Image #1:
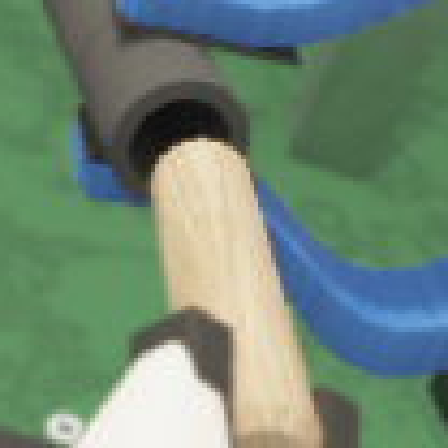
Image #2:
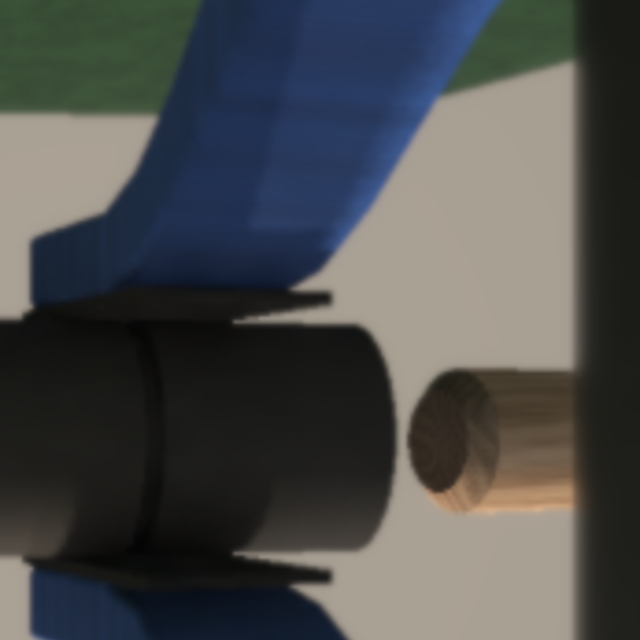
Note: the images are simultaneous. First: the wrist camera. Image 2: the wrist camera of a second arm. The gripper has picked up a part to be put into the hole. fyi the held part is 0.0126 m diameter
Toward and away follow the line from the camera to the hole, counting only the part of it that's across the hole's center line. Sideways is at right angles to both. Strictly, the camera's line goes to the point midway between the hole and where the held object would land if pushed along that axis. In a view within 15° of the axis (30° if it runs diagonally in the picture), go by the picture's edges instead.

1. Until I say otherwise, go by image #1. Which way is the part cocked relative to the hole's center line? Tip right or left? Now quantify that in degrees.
right, 8°
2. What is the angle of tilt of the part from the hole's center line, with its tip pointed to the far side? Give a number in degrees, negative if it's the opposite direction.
5
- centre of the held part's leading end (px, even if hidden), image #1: [198, 176]
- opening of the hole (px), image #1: [180, 146]
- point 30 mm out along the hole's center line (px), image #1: [249, 282]
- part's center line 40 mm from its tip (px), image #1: [243, 380]
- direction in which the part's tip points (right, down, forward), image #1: [-0.15, -0.65, 0.74]
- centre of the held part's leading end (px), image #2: [436, 441]
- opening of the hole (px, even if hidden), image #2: [349, 437]
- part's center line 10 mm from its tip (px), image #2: [531, 439]
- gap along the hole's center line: 8 mm
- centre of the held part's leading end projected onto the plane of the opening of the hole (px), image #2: [350, 441]
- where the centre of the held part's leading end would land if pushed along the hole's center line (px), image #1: [182, 144]
